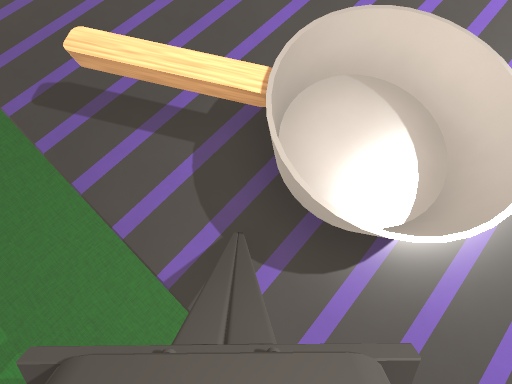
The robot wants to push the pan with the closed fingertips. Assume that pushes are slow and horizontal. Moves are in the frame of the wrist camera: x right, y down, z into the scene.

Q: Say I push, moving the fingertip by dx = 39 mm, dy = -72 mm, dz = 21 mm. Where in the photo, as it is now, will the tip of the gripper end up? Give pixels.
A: (288, 141)

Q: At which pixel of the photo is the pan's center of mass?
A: (360, 131)

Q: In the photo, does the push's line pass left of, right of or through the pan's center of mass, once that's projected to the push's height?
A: Left of it

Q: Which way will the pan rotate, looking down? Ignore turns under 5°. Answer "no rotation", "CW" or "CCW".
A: CW
